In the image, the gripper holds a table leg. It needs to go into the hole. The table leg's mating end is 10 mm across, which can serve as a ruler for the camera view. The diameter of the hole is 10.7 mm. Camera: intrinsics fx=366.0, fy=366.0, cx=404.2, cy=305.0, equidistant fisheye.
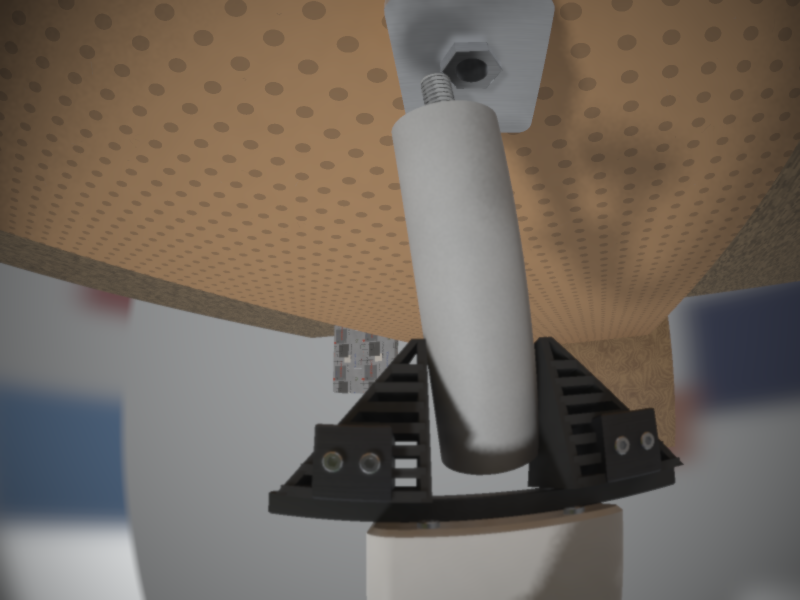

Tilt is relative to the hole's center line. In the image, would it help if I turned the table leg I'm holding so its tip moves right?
Yes

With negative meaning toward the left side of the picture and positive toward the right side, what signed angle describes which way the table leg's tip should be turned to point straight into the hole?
+5°

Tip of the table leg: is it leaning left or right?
Left.

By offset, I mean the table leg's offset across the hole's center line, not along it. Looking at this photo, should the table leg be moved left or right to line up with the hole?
It should be moved right.

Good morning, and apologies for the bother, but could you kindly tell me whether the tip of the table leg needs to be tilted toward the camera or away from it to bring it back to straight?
Away

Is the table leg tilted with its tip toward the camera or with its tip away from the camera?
It's tilted 15° with its tip toward the camera.

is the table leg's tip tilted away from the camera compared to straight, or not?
no

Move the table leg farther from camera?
No
